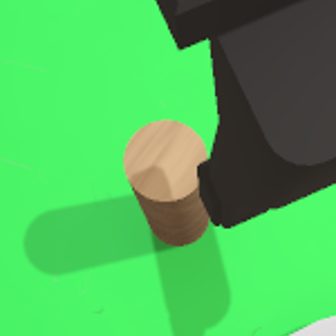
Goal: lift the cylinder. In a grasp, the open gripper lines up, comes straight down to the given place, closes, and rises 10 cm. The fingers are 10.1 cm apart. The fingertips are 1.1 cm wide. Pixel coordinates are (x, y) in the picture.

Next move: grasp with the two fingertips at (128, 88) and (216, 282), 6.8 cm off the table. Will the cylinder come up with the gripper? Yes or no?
Yes
